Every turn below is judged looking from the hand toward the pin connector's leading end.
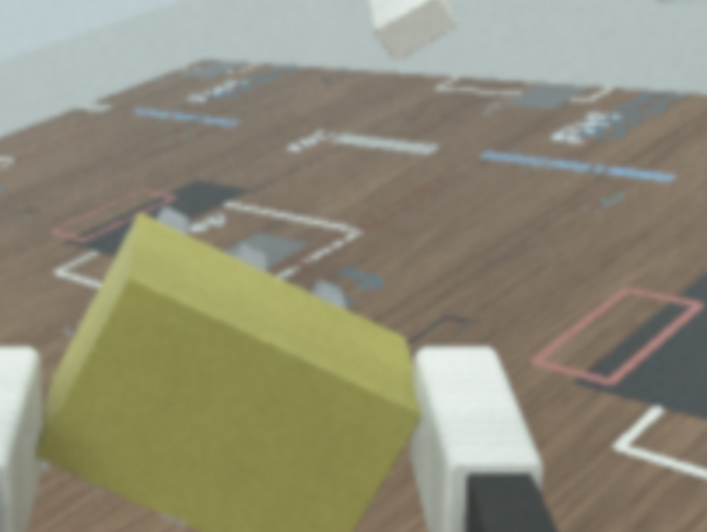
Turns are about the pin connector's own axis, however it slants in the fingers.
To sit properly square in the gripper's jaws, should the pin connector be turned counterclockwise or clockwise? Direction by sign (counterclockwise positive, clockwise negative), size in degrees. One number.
+26.9
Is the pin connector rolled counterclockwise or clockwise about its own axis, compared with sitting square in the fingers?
clockwise
